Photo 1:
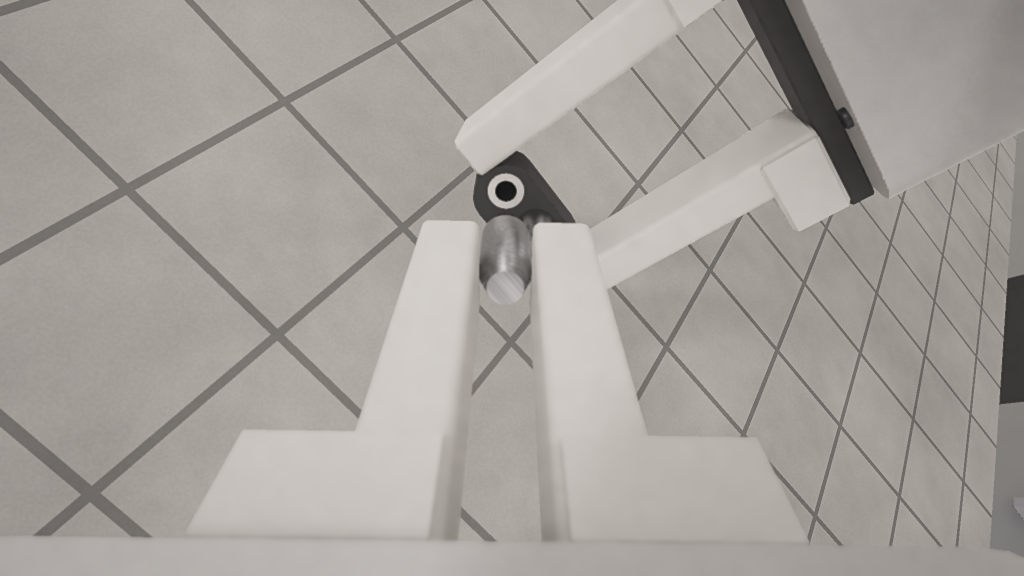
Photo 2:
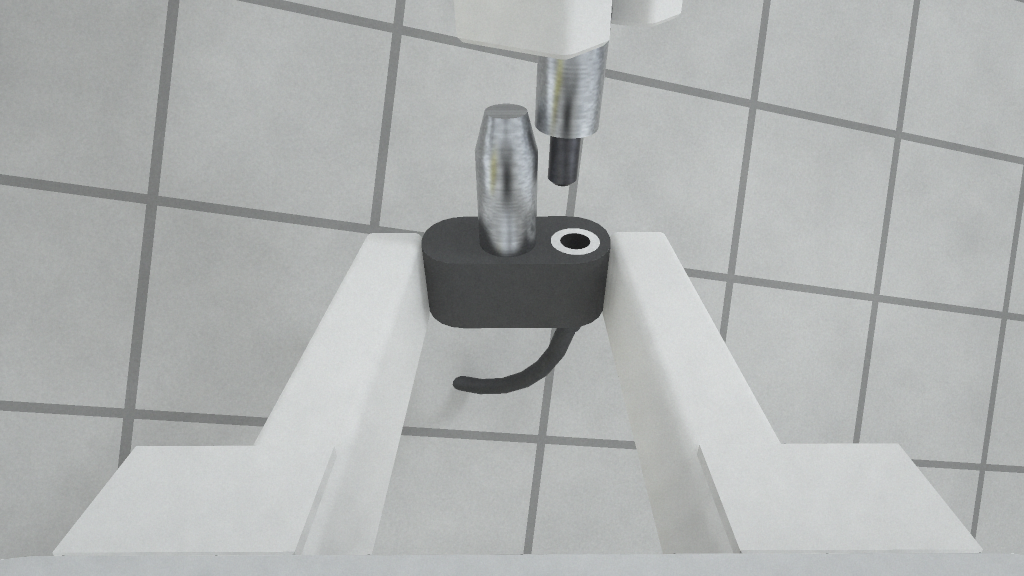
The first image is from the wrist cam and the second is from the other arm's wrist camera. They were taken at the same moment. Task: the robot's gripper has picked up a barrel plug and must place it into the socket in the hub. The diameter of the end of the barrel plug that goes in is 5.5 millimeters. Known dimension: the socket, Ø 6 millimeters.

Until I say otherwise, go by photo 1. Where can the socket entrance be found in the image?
[505, 191]

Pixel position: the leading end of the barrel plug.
[505, 221]

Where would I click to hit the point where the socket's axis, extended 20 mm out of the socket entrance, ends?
[505, 219]

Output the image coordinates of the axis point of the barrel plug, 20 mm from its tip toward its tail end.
[505, 253]

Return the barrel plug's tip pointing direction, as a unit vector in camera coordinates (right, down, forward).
[-0.01, -0.46, 0.89]

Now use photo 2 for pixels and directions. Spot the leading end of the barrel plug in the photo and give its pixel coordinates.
[562, 181]

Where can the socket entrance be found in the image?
[575, 241]

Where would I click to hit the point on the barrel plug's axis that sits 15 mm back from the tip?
[568, 102]

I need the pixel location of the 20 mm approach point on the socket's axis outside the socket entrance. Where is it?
[582, 144]

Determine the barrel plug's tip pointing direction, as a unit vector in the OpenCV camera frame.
[-0.02, 0.77, 0.63]

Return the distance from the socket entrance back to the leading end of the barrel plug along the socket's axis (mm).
11.8

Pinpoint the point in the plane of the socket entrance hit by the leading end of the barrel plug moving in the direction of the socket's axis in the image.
[559, 235]

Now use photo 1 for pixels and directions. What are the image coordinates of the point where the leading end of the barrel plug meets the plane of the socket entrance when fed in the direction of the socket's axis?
[506, 204]

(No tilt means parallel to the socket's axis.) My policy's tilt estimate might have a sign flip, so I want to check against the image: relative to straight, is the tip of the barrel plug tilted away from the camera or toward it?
The tip is tilted away from the camera.

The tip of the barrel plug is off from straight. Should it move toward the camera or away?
toward

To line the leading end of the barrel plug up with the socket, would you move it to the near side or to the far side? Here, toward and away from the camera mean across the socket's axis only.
Near side
